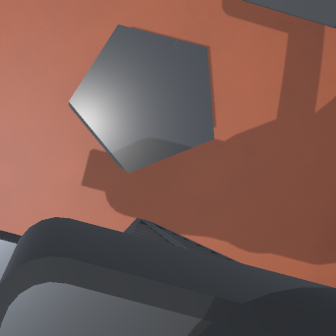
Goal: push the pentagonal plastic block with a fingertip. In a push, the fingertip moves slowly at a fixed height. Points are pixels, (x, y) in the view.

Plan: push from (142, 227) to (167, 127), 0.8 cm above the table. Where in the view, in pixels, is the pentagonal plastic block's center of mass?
(140, 99)

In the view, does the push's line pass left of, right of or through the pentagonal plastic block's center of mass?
Right of it

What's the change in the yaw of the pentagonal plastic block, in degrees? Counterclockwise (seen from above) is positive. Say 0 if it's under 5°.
13
